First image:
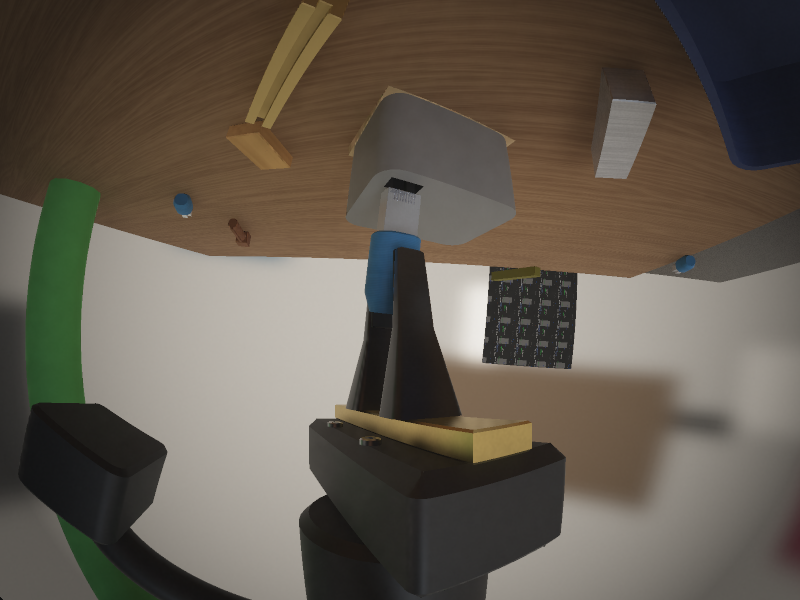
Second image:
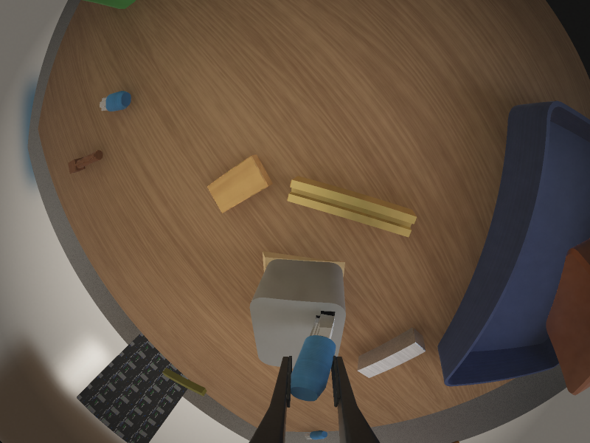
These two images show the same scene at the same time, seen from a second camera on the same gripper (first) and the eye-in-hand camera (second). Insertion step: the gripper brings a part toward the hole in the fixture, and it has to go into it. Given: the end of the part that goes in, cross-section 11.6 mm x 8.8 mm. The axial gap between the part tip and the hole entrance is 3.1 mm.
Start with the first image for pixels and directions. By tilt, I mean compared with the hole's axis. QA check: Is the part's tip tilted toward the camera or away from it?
The tip is tilted 9° toward the camera.
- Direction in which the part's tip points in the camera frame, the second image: [0.30, -0.33, 0.89]
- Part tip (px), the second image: (327, 323)
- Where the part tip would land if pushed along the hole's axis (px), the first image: (401, 185)
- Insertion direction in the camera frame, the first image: [0.04, -0.98, 0.21]
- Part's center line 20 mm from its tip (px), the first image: (394, 251)
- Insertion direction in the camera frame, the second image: [0.13, -0.34, 0.93]

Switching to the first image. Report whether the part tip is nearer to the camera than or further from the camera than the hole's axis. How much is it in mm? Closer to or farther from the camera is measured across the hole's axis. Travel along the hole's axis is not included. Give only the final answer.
0.4 mm nearer

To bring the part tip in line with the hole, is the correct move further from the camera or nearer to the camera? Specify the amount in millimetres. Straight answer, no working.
0.4 mm further
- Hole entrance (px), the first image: (403, 186)

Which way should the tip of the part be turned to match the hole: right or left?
Left

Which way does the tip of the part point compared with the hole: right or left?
Right
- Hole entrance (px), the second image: (327, 319)
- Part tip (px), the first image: (401, 193)
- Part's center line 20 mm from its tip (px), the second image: (317, 355)
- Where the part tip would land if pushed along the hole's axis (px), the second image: (327, 318)

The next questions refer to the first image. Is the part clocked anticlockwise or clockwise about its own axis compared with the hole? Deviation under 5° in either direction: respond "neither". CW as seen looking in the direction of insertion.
neither

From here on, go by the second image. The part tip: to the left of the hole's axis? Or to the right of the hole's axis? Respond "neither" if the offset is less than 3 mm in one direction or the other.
neither
